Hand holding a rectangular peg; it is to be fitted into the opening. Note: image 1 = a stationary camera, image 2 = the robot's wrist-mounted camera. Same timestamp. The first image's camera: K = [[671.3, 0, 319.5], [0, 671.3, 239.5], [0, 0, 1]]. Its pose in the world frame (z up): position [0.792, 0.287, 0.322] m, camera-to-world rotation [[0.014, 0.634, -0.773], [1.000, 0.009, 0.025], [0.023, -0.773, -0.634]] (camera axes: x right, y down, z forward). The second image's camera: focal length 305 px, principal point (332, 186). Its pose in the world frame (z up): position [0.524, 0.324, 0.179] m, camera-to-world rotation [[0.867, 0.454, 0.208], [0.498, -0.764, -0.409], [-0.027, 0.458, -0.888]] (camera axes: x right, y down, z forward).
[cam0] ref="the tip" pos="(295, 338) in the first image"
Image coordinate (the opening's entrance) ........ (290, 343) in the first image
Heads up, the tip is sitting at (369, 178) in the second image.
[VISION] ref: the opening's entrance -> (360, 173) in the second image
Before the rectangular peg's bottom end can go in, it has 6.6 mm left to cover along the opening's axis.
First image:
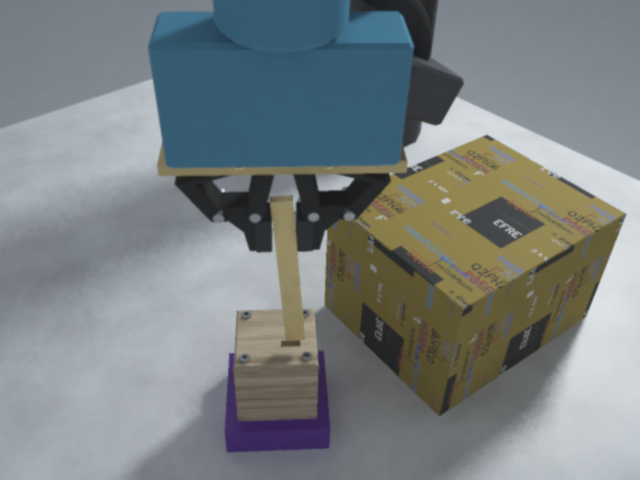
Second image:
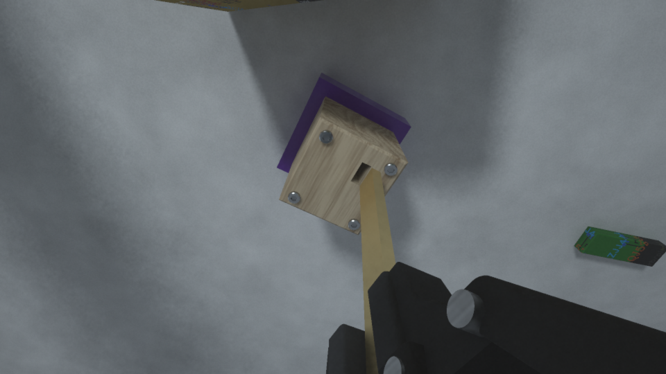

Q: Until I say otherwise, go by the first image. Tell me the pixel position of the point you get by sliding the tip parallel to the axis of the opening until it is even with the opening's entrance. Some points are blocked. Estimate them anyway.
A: (295, 346)

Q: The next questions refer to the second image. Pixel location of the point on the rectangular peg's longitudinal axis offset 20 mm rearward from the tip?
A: (372, 207)

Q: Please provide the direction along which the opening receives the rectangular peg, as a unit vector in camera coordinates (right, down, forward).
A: [0.03, -0.46, 0.89]

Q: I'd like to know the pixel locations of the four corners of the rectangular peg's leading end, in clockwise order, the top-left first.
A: (371, 167), (380, 171), (367, 189), (359, 185)

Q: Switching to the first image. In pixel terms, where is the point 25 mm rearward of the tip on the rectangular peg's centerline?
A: (291, 303)

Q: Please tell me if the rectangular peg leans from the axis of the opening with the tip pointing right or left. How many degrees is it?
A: 4 deg right

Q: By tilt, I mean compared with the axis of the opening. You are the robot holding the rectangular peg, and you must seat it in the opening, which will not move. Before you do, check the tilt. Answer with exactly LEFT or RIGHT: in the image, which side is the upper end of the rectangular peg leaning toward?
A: LEFT

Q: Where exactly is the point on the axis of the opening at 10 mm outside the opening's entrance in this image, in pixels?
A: (290, 330)

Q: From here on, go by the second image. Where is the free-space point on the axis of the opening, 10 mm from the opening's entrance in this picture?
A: (362, 184)

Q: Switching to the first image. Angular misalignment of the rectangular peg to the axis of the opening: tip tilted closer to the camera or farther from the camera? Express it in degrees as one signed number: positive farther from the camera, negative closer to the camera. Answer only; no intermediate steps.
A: 0

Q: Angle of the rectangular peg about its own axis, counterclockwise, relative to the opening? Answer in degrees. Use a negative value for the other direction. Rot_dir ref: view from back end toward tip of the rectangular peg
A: 0

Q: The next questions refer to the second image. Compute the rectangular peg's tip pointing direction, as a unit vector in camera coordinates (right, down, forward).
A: [0.06, -0.51, 0.86]

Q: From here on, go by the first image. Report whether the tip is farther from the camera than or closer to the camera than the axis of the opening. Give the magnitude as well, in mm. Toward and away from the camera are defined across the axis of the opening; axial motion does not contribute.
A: 2.4 mm closer

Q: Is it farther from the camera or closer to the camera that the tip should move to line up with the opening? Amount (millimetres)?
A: 2.4 mm farther

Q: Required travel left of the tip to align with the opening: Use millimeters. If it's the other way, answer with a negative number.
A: 2.3

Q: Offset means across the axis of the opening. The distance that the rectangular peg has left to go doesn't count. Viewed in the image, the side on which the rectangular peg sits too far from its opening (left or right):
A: Right

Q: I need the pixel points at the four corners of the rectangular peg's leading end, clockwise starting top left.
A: (285, 335), (304, 334), (305, 340), (285, 341)

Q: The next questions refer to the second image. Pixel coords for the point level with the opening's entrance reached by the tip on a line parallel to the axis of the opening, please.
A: (368, 172)
